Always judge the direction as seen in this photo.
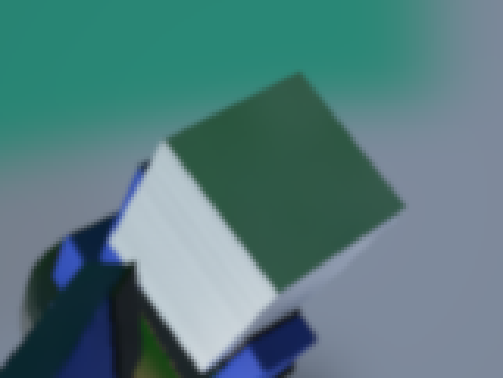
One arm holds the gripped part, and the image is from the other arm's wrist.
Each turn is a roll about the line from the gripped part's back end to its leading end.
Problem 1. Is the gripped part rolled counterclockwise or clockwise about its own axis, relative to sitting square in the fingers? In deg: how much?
4° counterclockwise

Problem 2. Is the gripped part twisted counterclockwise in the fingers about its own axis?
Yes
